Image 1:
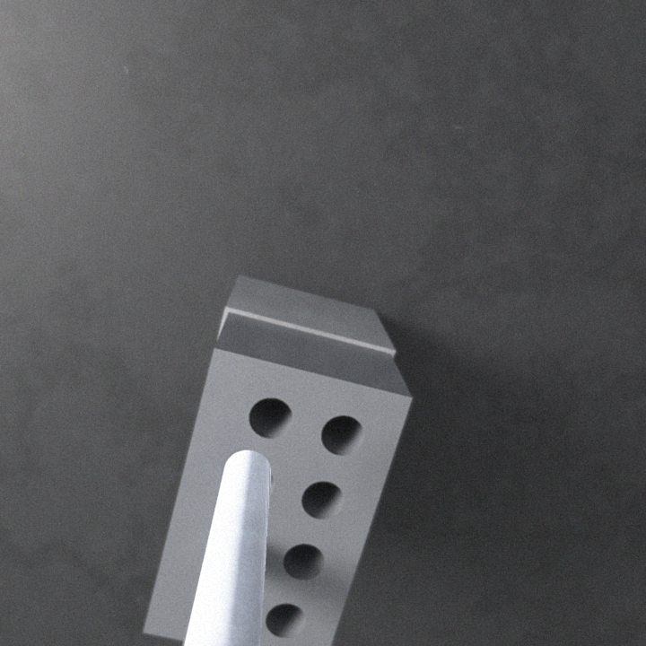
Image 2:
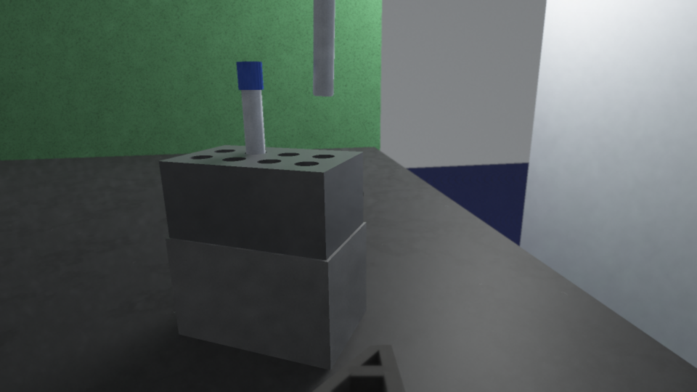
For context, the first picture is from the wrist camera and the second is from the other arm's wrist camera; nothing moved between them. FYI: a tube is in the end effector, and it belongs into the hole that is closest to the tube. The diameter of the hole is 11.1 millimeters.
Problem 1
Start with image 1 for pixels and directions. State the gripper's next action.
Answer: Tilt the tube's tail end 2° further from the camera, pivoting on its tip. Move the tube 4 mm to the right. Then guide it straight in.
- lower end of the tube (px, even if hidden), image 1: [248, 470]
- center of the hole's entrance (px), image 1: [270, 418]
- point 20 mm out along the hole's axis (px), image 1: [268, 453]
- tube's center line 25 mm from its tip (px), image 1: [239, 531]
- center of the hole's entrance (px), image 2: [323, 156]
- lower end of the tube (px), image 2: [323, 95]
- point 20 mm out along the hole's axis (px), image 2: [322, 114]
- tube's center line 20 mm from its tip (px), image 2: [323, 51]
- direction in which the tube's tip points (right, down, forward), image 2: [-0.03, 0.96, 0.28]
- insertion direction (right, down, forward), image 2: [0.01, 0.96, 0.28]
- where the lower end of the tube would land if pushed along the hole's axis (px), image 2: [324, 155]
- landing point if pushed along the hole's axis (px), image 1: [255, 418]
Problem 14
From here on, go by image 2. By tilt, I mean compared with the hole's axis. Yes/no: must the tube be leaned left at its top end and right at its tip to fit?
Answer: yes
